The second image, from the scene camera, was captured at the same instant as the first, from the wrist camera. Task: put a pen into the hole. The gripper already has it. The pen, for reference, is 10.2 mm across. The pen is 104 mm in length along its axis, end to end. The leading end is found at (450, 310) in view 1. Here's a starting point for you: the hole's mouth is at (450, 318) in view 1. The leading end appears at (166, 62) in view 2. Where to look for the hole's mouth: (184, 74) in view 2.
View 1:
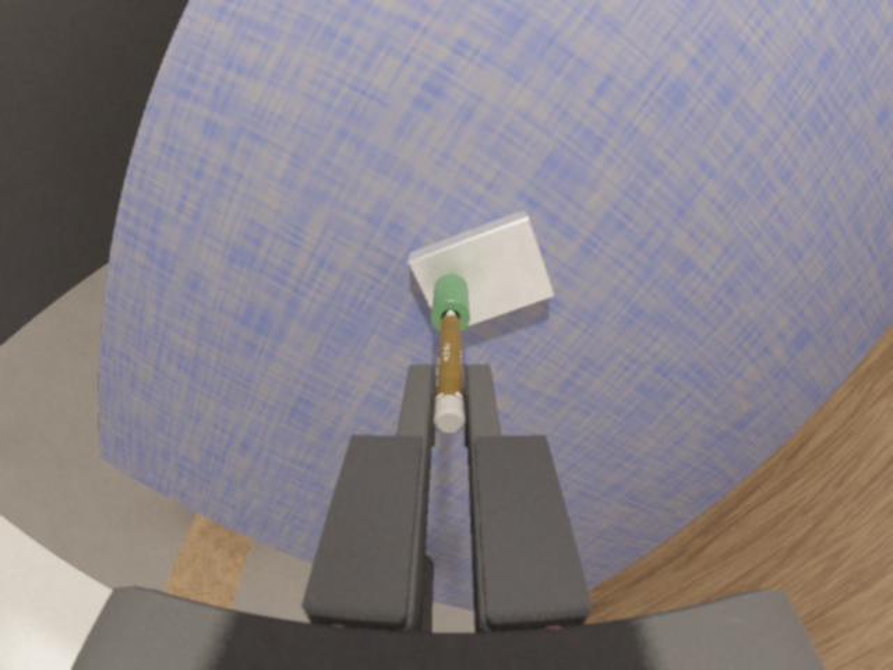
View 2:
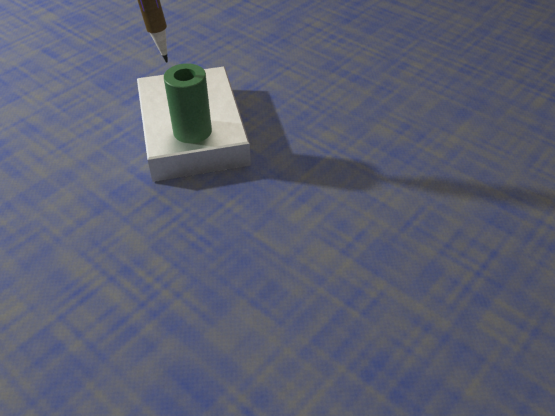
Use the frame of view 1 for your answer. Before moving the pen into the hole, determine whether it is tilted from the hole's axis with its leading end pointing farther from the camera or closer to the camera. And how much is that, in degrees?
farther, 6.8°
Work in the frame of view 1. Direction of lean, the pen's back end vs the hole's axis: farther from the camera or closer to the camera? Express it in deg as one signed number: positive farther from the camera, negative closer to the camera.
-6.8
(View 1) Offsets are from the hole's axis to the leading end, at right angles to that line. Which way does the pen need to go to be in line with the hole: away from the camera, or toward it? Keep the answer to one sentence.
It needs to go away from the camera.
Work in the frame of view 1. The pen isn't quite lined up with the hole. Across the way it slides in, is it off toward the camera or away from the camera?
toward
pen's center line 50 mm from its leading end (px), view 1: (450, 350)
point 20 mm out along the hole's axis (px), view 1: (450, 336)
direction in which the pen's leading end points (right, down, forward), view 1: [0.00, -0.42, 0.91]
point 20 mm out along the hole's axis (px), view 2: (179, 40)
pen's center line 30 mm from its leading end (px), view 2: (150, 8)
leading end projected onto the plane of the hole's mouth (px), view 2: (168, 73)
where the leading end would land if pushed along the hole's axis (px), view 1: (450, 304)
